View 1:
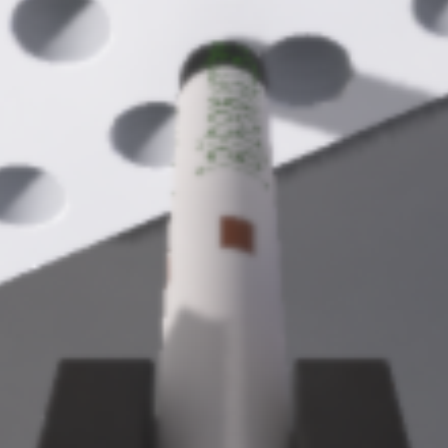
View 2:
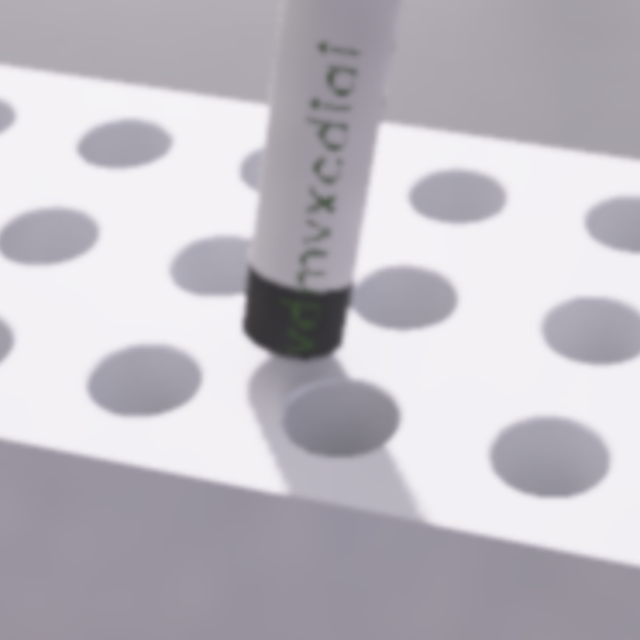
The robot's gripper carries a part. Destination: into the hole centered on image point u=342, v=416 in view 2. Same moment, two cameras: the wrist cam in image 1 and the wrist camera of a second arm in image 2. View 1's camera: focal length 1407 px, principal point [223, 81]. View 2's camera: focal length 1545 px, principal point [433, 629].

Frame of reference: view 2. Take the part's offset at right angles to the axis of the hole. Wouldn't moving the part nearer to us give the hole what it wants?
Yes
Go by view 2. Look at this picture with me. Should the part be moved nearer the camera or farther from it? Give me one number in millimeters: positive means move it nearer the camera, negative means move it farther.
+9.7 mm
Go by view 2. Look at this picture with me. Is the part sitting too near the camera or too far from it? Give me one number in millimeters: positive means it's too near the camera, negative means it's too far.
-9.7 mm
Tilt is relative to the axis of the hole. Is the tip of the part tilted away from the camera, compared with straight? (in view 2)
No
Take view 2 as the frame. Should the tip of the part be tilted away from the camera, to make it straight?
Yes
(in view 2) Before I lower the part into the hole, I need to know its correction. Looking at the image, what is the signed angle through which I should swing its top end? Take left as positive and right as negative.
12°
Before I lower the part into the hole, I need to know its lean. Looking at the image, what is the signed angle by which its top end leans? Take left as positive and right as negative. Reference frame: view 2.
-12°
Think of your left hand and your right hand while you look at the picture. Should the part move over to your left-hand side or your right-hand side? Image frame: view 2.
It should move over to the right-hand side.
